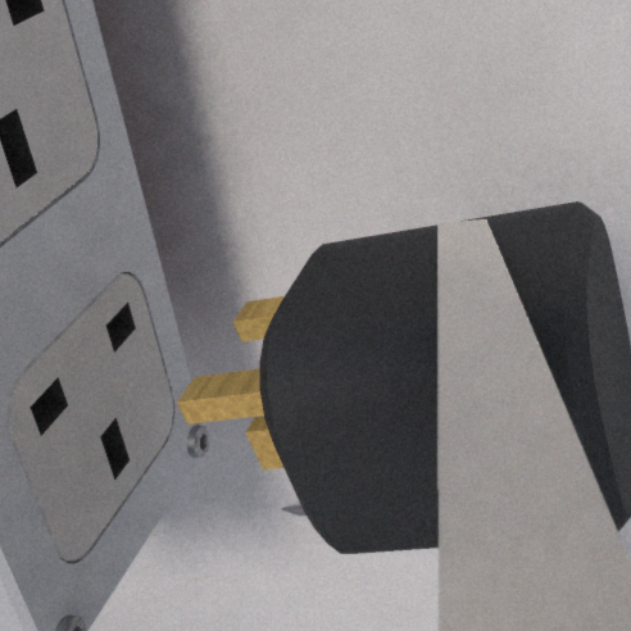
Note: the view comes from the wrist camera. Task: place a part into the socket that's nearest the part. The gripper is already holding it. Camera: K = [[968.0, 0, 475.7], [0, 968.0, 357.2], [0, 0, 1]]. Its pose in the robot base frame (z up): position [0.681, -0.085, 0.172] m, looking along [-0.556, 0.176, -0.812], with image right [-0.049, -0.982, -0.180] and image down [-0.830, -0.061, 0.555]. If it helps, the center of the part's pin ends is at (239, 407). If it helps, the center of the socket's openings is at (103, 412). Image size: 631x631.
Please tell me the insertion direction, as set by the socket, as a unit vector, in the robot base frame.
[0.00, 1.00, 0.00]
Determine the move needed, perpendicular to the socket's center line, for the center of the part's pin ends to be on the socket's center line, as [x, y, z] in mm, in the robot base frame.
[0.0, 0.0, 3.9]
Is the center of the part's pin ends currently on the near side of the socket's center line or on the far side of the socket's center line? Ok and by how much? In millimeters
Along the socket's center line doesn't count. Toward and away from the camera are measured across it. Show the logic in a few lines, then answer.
Tip at (239, 407), socket at (103, 412)
Gap along the axis ≈ 21.8 mm
Pushed straight in, it lands at (115, 398)
Its miss has a component of 10.1 px to the far side
Scale that way ≈ 3.33 px/mm
Offset = 10.1 / 3.33 = 3.0 mm
So: far side, 3.0 mm
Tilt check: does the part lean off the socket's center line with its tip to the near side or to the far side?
far side
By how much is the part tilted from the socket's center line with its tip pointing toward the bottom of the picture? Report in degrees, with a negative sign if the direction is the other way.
+10
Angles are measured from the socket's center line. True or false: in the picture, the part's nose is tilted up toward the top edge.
False
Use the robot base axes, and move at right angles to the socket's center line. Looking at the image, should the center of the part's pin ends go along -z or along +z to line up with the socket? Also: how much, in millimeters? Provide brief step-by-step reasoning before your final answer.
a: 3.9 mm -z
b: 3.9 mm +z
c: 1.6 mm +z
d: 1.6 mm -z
Move toward the bottom of the picture ≈ 2.5 mm, along [-0.78, 0.00, 0.63]
Move to the far side ≈ -3.0 mm, along [-0.63, 0.00, -0.78]
z: 2.5 × 0.63 + -3.0 × -0.78 = 3.9 mm
So: b
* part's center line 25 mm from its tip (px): (383, 390)
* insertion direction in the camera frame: [-0.98, -0.06, 0.18]
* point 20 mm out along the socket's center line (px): (219, 421)
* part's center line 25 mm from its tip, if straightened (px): (389, 418)
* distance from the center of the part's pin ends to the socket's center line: 3.9 mm
